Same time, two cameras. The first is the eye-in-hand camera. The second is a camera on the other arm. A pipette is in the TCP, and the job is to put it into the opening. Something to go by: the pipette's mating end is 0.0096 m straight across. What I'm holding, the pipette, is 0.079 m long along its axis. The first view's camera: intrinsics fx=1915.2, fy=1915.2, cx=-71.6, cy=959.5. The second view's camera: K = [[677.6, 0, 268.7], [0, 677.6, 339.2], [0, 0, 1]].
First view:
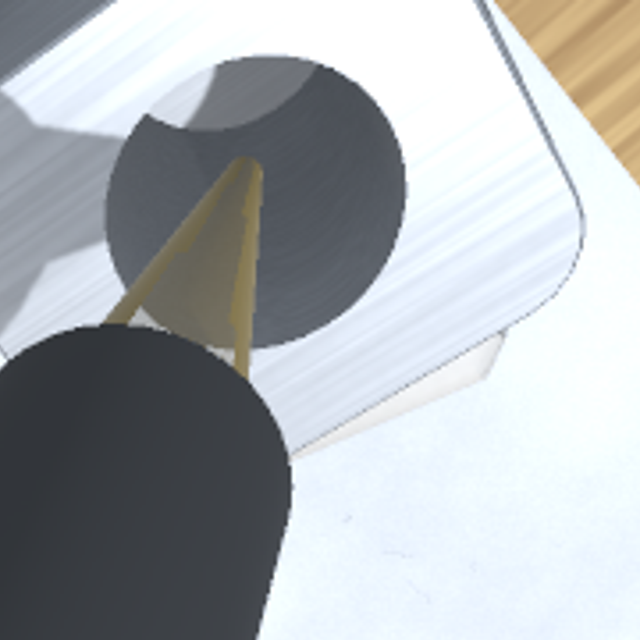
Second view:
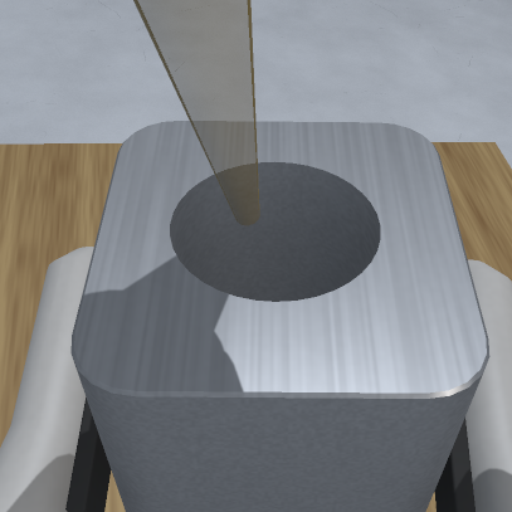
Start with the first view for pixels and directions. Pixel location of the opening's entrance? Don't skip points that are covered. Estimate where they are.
[254, 210]

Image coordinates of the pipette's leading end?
[244, 174]

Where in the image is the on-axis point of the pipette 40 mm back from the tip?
[91, 565]

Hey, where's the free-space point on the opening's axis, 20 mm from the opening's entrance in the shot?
[287, 387]

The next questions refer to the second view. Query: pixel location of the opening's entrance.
[275, 224]

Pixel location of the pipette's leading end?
[247, 215]

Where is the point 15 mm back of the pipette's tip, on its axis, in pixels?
[206, 48]

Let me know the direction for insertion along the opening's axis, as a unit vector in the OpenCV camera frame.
[-0.01, 0.64, 0.77]

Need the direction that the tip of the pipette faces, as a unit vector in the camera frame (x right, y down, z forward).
[0.13, 0.49, 0.86]

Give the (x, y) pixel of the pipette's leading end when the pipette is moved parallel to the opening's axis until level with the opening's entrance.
[247, 219]

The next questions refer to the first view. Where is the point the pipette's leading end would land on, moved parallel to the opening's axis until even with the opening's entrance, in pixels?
[244, 171]

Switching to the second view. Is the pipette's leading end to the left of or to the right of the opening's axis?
Left

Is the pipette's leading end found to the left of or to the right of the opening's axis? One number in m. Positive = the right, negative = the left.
-0.0021

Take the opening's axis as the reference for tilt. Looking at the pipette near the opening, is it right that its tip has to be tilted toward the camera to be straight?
Yes

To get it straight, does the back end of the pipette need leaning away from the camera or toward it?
Away from the camera

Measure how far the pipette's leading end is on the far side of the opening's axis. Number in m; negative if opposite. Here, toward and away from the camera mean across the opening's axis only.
0.0006

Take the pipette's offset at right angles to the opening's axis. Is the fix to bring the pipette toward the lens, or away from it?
Toward the lens, 0.6 mm.

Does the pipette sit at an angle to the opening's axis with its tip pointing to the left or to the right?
Right

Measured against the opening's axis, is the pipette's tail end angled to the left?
Yes

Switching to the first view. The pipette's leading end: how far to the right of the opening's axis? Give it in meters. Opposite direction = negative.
-0.0002
